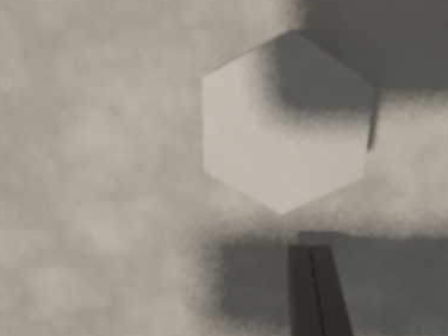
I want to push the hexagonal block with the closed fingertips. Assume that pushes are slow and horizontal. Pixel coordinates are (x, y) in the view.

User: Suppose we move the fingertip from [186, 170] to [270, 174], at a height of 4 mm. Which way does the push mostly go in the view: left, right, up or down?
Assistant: right

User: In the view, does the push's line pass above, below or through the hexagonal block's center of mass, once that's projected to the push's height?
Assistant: Below it

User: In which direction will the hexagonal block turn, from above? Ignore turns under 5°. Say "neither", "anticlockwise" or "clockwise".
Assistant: anticlockwise
